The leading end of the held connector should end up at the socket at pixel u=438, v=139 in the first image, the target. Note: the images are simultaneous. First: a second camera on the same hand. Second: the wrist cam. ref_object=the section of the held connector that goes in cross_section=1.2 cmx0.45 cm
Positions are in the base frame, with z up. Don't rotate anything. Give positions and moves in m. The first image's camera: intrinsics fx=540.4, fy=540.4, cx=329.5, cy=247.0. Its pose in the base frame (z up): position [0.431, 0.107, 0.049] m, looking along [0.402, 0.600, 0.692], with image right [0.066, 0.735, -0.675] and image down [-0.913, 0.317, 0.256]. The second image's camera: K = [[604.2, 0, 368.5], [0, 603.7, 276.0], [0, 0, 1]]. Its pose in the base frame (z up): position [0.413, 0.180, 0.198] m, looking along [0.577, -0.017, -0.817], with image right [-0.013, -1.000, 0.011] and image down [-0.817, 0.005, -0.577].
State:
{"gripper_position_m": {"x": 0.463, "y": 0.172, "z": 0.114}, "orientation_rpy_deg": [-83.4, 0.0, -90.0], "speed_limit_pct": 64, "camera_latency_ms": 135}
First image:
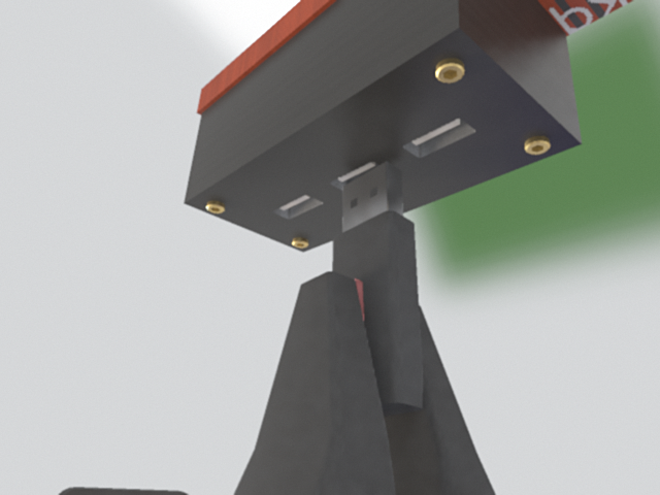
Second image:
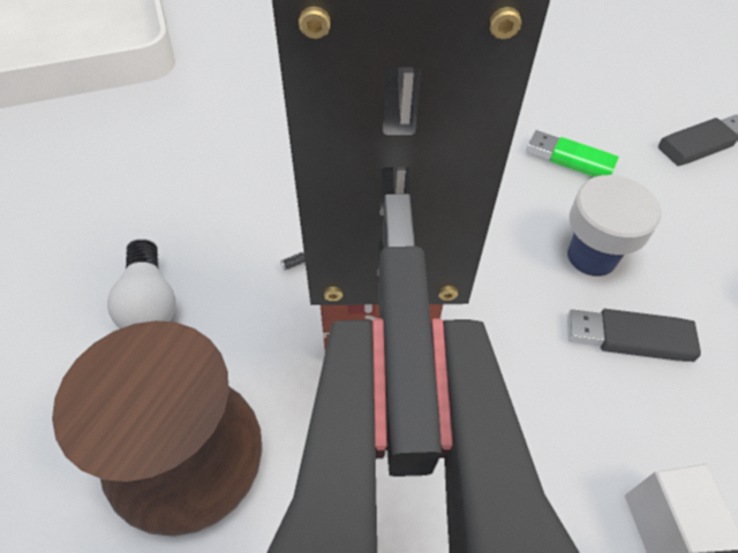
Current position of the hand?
{"x": 0.463, "y": 0.172, "z": 0.114}
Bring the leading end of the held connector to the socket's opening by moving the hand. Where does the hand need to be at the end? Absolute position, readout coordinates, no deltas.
{"x": 0.465, "y": 0.172, "z": 0.098}
